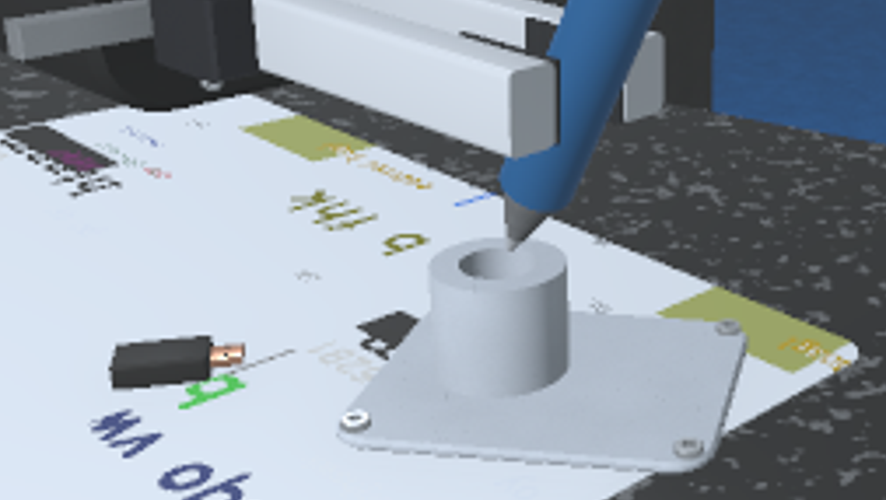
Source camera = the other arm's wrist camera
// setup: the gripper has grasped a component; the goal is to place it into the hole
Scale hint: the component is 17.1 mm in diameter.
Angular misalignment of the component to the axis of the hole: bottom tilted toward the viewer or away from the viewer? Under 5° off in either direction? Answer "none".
away
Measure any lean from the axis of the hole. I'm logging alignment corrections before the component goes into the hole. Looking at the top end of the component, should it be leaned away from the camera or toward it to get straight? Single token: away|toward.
away
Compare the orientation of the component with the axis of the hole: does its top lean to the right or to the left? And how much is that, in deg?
right, 17°
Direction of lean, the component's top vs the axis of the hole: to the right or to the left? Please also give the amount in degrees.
right, 17°
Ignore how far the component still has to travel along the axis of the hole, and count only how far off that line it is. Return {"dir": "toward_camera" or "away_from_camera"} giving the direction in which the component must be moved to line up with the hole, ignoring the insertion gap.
{"dir": "toward_camera"}
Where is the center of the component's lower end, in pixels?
(509, 249)
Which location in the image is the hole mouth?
(498, 263)
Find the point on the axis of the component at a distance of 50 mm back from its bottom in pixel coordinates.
(575, 93)
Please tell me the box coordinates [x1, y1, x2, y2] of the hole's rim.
[458, 247, 538, 279]
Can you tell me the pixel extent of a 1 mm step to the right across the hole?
4.5
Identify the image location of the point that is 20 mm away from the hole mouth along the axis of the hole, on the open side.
(494, 182)
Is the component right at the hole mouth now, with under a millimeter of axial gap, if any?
yes
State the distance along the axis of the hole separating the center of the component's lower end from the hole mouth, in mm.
0.6 mm
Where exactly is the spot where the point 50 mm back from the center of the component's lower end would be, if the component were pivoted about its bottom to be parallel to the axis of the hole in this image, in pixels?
(500, 43)
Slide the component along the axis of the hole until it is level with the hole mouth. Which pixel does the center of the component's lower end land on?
(509, 251)
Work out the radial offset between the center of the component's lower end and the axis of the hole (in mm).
6.8 mm
